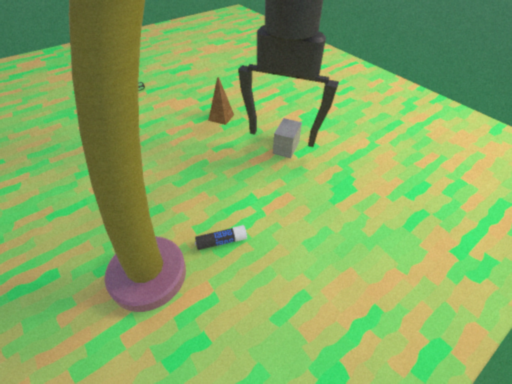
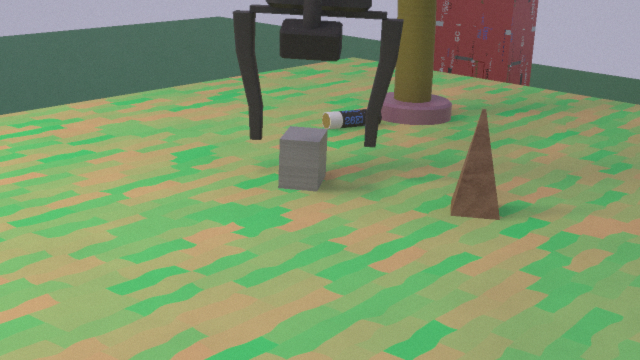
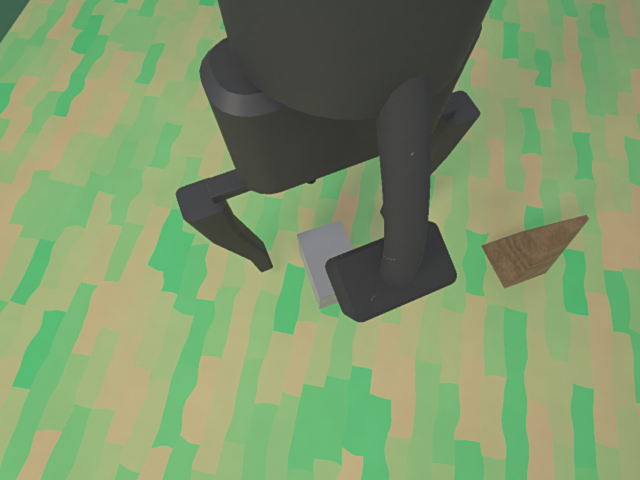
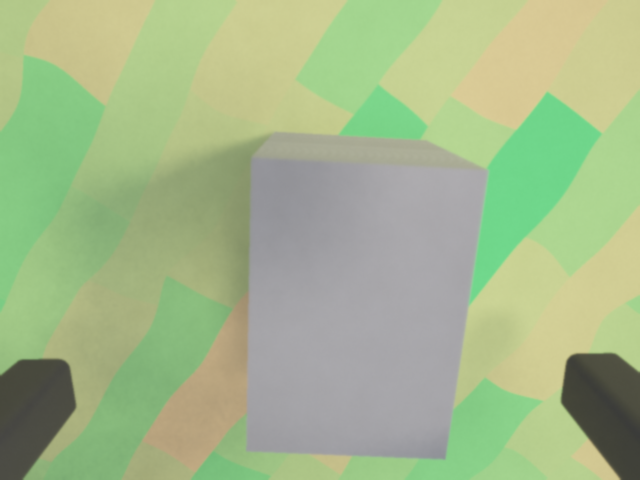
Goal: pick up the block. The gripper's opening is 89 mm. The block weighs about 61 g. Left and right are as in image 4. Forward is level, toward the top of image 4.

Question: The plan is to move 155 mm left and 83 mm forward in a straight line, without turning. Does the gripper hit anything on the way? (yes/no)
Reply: yes
